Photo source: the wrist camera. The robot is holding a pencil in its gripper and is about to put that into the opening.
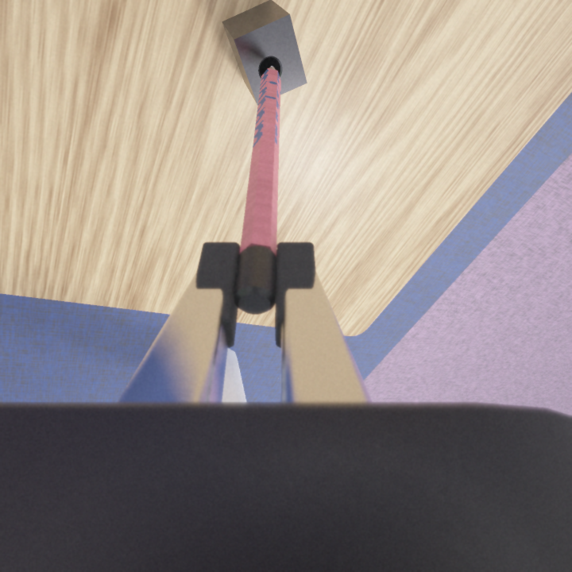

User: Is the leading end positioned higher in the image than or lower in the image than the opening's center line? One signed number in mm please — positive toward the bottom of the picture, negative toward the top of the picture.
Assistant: -2.1
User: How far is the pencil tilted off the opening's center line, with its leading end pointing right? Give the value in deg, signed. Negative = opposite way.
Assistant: 15
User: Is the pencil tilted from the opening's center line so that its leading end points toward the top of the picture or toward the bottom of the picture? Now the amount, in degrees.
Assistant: 1° up
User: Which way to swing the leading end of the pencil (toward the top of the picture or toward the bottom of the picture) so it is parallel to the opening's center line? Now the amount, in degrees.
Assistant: 1° down
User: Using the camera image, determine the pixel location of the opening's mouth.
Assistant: x=270, y=70
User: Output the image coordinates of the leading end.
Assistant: x=272, y=66
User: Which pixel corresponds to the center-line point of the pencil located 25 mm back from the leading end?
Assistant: x=270, y=88
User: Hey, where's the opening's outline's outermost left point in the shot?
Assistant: x=259, y=70
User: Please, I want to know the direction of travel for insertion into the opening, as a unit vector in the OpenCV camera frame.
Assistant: [-0.26, -0.69, 0.68]
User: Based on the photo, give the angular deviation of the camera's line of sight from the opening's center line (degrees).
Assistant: 21
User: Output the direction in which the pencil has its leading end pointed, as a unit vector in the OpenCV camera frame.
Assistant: [0.00, -0.72, 0.69]
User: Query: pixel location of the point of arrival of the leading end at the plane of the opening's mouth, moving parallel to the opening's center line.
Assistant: x=270, y=64
